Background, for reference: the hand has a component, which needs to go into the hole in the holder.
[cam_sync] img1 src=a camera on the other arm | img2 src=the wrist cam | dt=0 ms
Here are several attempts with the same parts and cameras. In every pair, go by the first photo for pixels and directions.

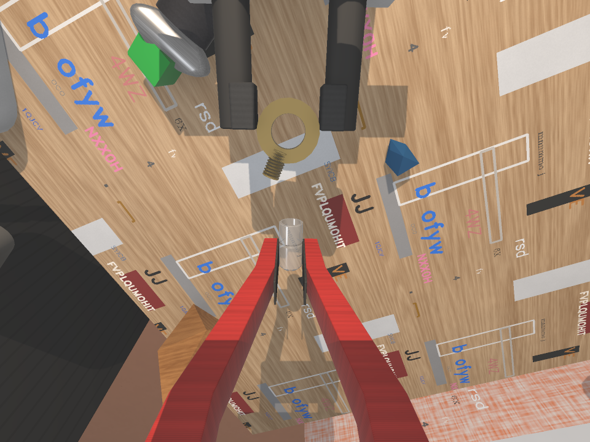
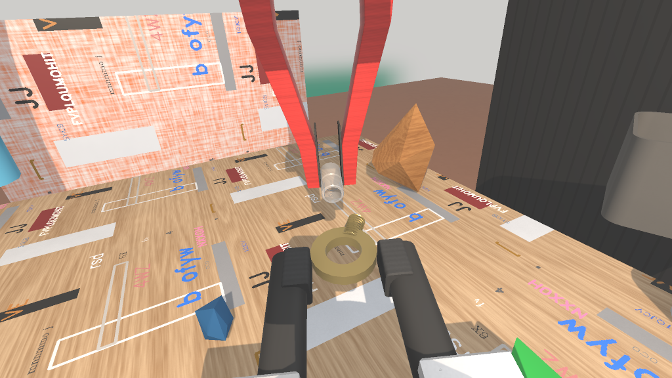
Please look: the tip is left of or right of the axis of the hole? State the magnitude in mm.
left, 9.4 mm
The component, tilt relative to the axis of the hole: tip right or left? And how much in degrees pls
left, 22°
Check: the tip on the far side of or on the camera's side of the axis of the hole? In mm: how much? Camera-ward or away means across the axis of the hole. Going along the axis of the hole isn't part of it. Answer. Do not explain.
camera's side, 0.1 mm
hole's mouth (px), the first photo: [291, 221]

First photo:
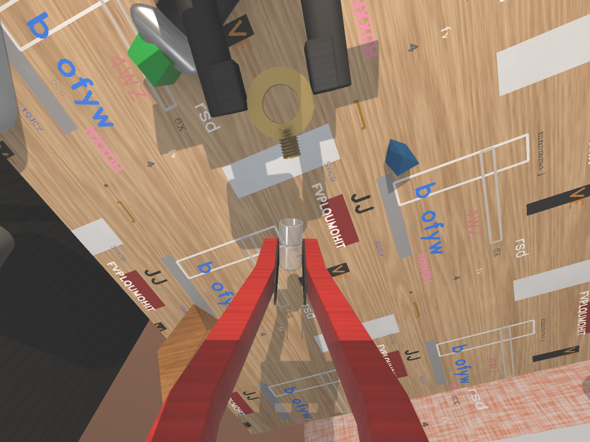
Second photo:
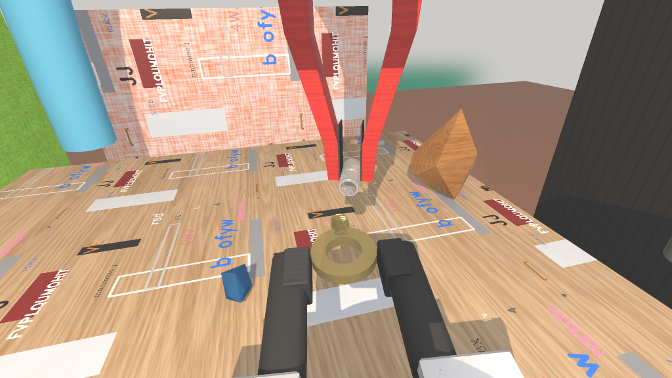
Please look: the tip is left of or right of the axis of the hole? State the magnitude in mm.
right, 0.1 mm
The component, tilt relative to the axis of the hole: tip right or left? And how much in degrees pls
right, 13°
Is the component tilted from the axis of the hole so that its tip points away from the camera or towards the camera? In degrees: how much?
0°
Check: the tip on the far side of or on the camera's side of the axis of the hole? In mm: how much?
camera's side, 4.5 mm
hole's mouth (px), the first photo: [291, 221]

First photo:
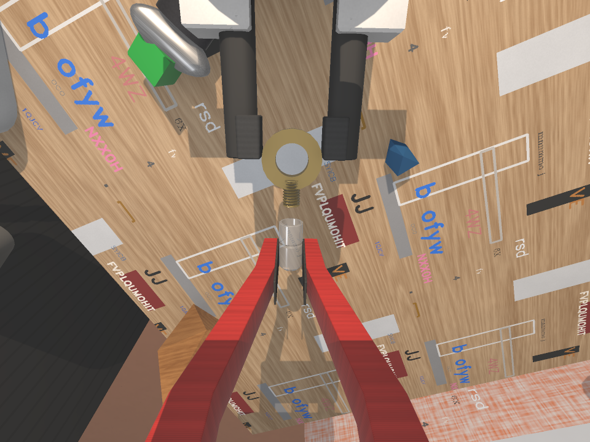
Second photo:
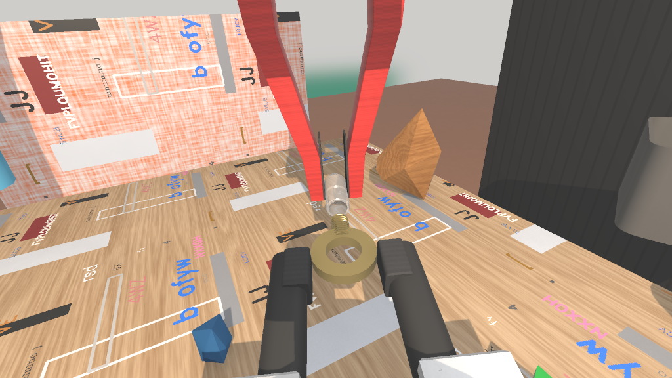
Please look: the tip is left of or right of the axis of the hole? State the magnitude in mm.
0.0 mm
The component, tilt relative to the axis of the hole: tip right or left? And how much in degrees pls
0°
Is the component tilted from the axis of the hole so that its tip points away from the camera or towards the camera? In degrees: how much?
0°
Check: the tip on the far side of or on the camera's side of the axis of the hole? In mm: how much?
0.0 mm
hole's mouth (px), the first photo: [291, 221]

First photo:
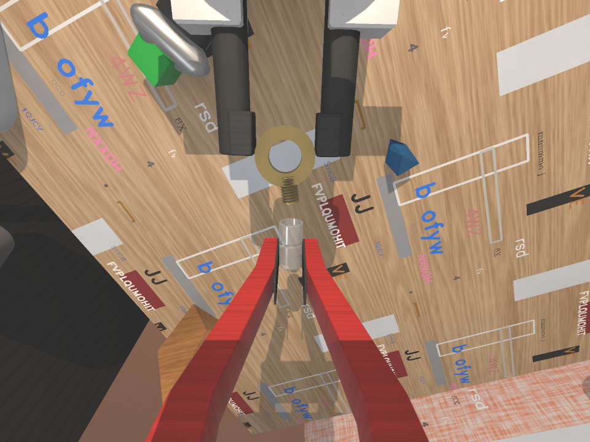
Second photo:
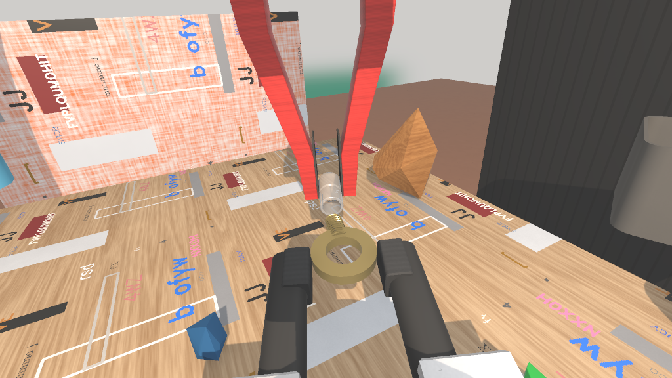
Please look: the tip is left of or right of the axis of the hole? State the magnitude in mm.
left, 0.1 mm
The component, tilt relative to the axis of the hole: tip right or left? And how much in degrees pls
right, 8°
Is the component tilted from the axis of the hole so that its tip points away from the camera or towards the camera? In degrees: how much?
towards, 1°
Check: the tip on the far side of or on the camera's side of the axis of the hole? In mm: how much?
0.0 mm
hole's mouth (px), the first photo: [291, 221]

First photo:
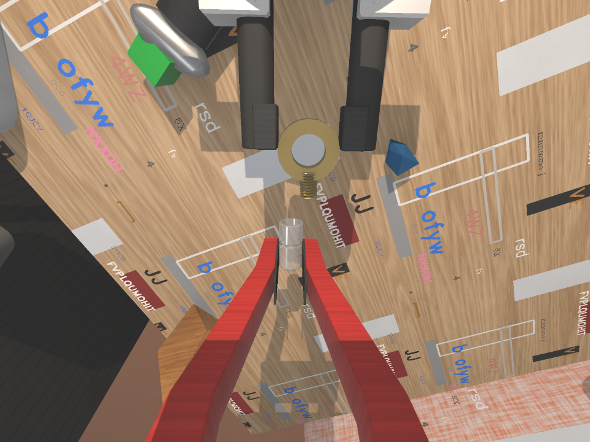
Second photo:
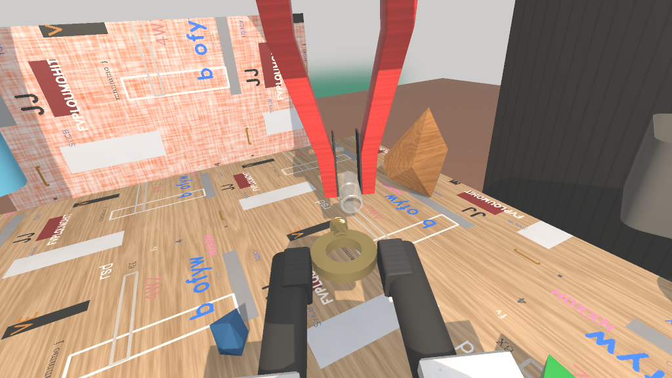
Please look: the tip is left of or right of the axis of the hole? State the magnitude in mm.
right, 7.8 mm
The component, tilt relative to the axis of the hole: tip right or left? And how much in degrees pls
right, 2°
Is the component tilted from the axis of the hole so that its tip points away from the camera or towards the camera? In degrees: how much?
away, 5°
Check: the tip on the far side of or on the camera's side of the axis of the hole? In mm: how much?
far side, 0.5 mm
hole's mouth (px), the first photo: [291, 221]
